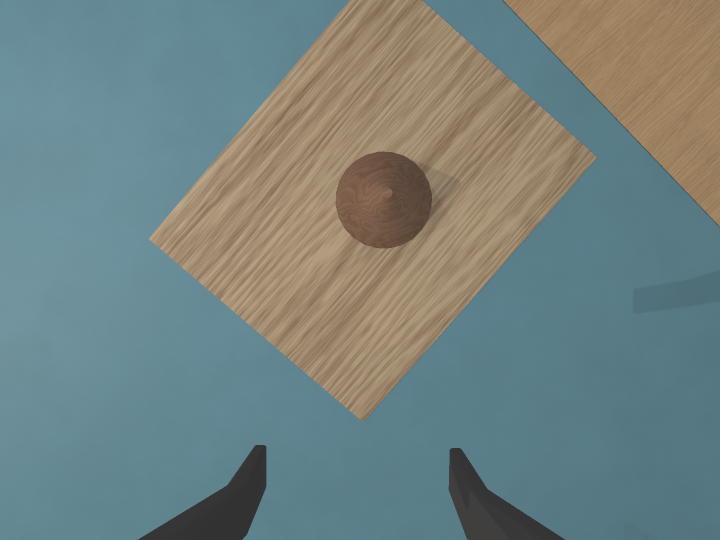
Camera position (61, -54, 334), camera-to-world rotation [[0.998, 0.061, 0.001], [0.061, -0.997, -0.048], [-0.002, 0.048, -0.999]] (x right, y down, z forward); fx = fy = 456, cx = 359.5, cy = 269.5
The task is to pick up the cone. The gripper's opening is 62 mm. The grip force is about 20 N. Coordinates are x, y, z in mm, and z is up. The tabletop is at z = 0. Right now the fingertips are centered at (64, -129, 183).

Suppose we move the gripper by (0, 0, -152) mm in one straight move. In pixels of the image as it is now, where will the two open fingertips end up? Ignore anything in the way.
(313, 358) and (405, 360)

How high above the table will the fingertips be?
31 mm

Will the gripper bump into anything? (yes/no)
no

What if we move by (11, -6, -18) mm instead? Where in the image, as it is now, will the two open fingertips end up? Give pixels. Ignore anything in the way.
(303, 463) and (466, 465)
